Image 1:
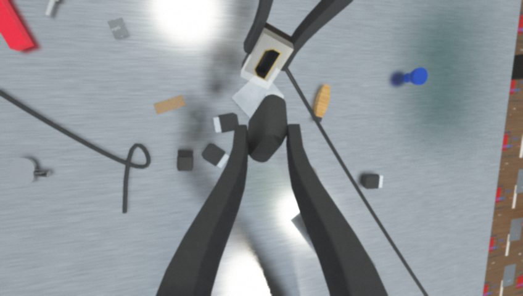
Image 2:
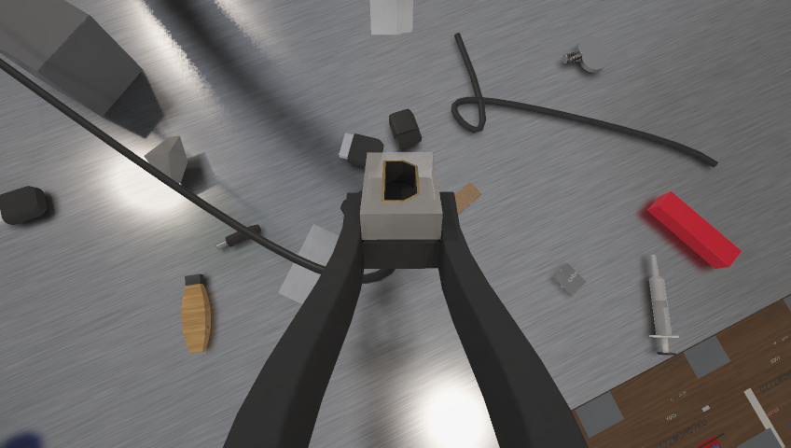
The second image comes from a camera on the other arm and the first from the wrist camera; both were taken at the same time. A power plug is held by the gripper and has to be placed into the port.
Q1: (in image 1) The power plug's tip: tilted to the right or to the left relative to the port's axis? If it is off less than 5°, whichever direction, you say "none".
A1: none
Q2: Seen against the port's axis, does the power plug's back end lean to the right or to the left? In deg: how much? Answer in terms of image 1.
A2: 1° left
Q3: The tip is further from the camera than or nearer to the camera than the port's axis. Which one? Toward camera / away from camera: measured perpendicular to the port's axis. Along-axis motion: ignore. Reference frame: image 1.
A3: further
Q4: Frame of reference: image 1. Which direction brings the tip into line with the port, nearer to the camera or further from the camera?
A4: nearer
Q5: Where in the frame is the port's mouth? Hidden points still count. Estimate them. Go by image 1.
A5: [266, 63]
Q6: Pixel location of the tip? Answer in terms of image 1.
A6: [266, 104]
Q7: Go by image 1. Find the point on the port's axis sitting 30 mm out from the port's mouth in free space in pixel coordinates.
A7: [266, 85]
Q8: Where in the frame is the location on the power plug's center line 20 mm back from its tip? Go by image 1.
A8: [266, 125]
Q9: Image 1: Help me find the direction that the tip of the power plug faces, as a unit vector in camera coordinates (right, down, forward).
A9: [0.02, -0.72, 0.70]
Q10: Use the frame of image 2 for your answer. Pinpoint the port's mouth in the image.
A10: [400, 179]
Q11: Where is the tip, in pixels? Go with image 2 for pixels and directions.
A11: [392, 25]
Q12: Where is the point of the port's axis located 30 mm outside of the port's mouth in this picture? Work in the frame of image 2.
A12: [400, 88]
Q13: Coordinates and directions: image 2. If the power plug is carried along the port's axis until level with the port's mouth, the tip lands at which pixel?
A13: [394, 173]
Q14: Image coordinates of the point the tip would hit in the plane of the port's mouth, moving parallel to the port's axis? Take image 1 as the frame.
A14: [266, 68]
